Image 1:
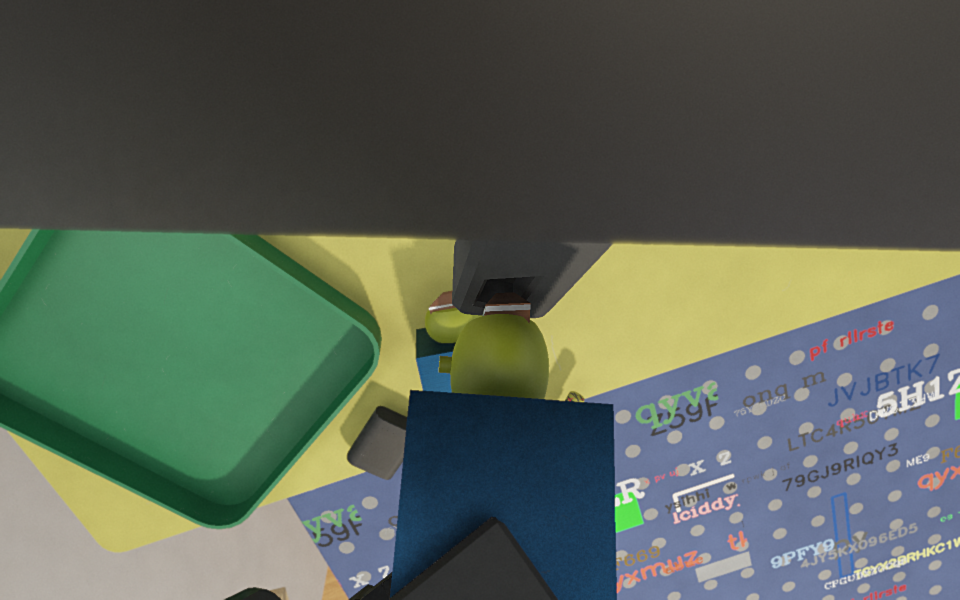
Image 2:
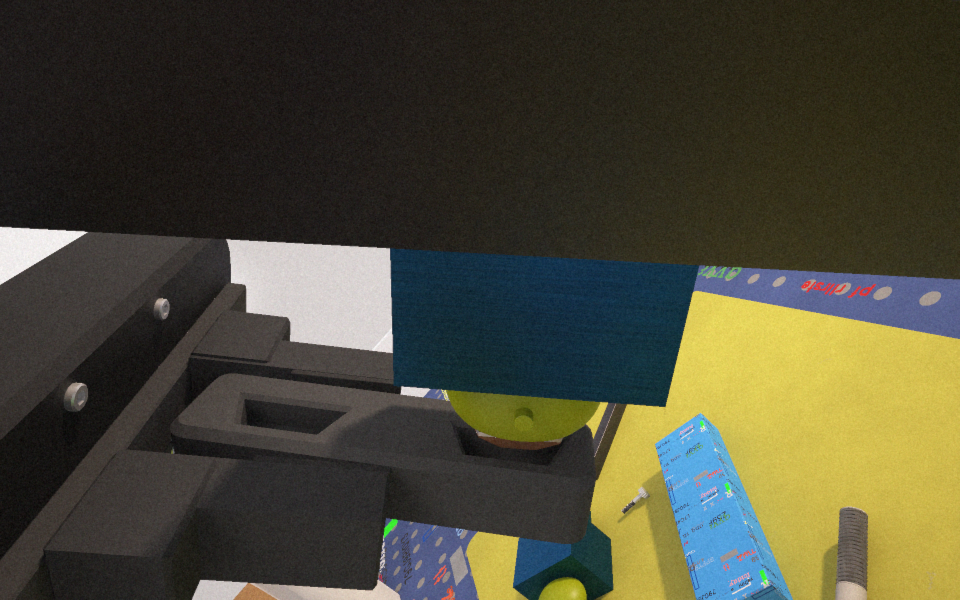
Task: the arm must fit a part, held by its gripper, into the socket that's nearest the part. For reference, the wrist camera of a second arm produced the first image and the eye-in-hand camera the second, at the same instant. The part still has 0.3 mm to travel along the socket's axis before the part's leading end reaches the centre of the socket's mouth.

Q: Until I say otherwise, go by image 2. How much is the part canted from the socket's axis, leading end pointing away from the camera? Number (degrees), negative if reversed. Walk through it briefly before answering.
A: Leading end at [517, 442]
30 mm back along its center line: [530, 318]
If it were straight, that would be at [532, 316]
The difference has a component of 2.6 px closer to the camera
At about 2.34 px/mm, that's 2.6 / 2.34 = 1.1 mm
Its rear end leans asin(1.1 / 30) = 2° that way, so its leading end points farther from the camera
Final answer: 2
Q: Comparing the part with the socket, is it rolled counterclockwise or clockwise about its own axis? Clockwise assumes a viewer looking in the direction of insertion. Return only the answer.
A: Counterclockwise
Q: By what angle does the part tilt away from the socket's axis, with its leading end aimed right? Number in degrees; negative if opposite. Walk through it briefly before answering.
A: Leading end at [517, 442]
30 mm back along its center line: [530, 318]
If it were straight, that would be at [532, 316]
The difference has a component of 2.4 px left
At about 5.33 px/mm, that's 2.4 / 5.33 = 0.5 mm
Its rear end leans asin(0.5 / 30) = 1° that way, so its leading end points right
Final answer: 1
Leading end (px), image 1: [502, 299]
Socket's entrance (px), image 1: [503, 295]
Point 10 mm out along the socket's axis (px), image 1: [503, 340]
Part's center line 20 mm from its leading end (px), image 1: [498, 391]
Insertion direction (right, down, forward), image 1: [0.02, -0.95, 0.30]
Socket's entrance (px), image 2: [508, 443]
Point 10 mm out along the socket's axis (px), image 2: [512, 403]
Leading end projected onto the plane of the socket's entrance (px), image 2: [517, 443]
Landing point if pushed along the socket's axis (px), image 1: [502, 298]
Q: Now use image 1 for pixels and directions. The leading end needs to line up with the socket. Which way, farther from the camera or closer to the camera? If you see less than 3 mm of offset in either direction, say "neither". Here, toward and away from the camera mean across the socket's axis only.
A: neither
